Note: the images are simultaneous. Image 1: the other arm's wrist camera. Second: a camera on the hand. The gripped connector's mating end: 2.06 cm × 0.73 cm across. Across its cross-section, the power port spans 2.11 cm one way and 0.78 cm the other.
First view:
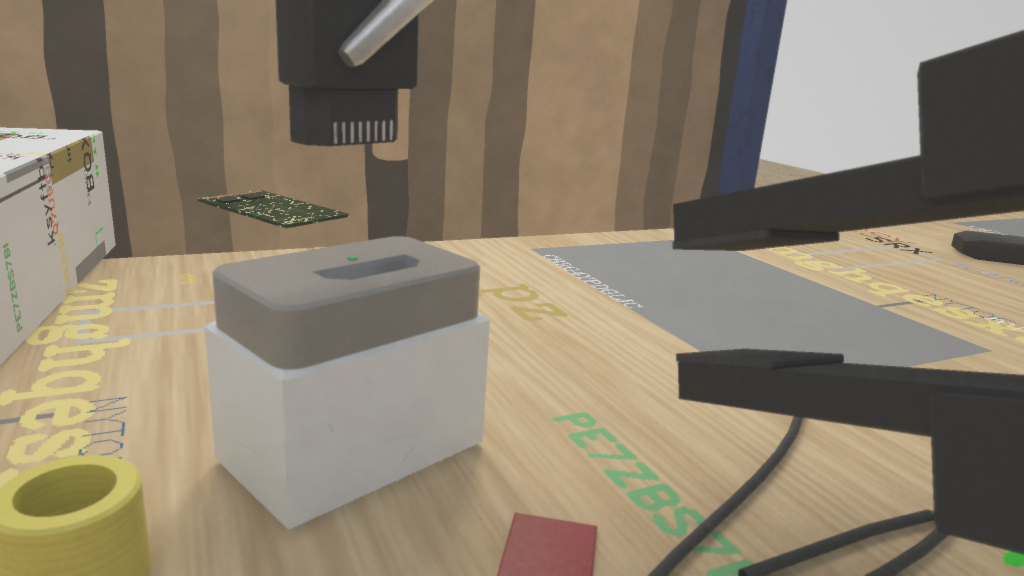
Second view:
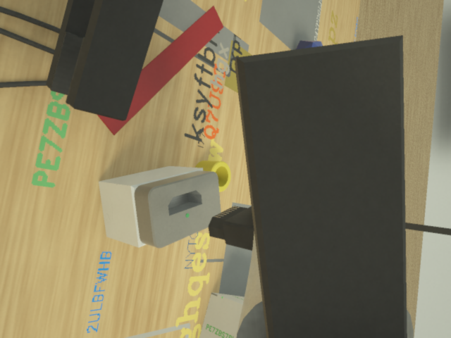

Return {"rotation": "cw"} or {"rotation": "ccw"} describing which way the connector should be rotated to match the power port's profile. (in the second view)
{"rotation": "cw"}
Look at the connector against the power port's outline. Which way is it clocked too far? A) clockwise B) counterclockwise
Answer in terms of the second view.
B
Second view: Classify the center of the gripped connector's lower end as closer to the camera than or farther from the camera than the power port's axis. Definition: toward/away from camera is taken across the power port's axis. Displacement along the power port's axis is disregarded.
farther
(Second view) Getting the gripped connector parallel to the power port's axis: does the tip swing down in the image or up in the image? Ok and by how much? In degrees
0.0°
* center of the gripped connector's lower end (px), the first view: [351, 141]
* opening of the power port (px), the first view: [372, 267]
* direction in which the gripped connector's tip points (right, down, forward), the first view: [-0.06, 0.95, 0.32]
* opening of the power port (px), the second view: [185, 201]
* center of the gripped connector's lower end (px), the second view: [224, 219]
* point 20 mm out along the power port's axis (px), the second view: [216, 206]
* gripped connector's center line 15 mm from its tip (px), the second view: [252, 224]
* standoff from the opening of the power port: 22.7 mm
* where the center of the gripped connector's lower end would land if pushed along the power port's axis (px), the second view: [188, 212]
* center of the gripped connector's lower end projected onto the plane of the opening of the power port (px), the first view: [352, 261]
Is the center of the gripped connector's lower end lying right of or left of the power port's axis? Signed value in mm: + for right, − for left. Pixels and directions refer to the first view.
-3.8
